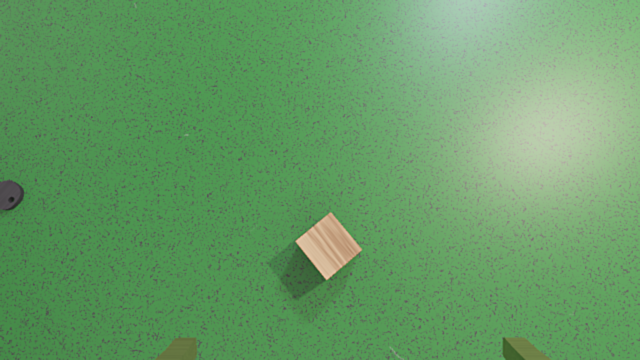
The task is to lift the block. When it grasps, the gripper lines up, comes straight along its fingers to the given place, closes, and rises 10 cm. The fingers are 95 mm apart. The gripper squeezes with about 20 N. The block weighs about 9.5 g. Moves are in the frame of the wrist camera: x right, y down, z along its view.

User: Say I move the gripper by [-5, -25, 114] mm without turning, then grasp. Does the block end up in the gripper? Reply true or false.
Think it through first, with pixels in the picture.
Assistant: Open fingertips: [245, 225] and [408, 224]
Their height above the table: 17 mm
Way in: clear.
The fingers overlap it by 7 mm from their tips.
They meet a corner or a slope.
That's too steep for friction to hold.
Answer: false
